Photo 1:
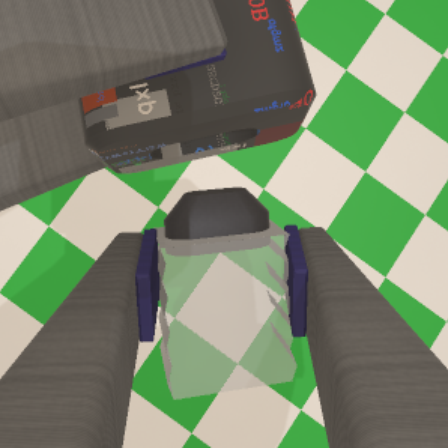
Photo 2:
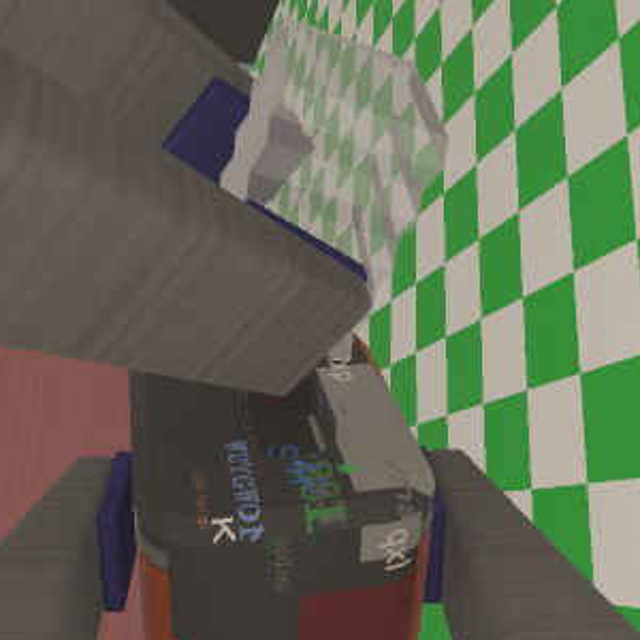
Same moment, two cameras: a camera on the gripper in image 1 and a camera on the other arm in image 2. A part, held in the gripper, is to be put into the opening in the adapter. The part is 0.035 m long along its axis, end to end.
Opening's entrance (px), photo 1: (205, 144)
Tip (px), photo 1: (215, 191)
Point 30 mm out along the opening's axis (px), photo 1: (238, 295)
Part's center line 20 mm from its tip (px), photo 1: (221, 294)
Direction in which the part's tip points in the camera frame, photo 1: [-0.06, -1.00, 0.01]
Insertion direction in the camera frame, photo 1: [-0.23, -0.93, 0.30]
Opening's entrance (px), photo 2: (280, 400)
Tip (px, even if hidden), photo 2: (251, 332)
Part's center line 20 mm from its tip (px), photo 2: (309, 192)
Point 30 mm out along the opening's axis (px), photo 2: (283, 177)
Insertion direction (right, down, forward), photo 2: [-0.02, 0.91, 0.42]
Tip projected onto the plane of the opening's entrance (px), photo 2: (252, 403)
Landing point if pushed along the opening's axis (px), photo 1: (204, 140)

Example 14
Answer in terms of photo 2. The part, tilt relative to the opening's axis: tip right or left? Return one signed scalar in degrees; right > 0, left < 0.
-19

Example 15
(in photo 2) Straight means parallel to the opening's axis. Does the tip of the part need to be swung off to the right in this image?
Yes.

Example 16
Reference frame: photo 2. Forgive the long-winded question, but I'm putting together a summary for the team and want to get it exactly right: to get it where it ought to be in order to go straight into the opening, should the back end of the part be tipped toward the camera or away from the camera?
Away

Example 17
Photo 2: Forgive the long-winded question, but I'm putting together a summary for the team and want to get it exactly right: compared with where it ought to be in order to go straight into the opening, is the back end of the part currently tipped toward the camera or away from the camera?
Toward

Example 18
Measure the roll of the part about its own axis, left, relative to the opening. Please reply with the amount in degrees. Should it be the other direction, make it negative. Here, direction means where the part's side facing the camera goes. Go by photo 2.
8

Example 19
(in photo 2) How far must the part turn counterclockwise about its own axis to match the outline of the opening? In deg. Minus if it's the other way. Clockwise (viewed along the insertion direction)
8

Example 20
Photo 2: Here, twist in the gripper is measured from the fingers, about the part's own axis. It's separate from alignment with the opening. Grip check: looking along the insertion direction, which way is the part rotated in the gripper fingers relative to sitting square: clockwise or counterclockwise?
Clockwise

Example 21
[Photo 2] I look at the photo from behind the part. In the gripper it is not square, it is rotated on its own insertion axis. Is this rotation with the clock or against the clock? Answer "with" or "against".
with
